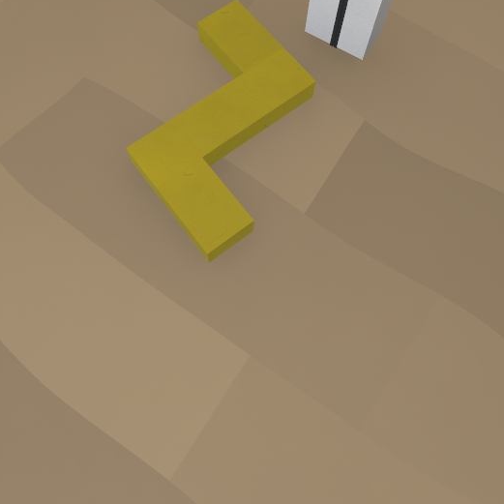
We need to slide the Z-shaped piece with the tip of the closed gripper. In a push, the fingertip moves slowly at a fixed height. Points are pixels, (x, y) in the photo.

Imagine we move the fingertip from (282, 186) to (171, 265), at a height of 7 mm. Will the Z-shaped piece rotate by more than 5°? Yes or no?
Yes
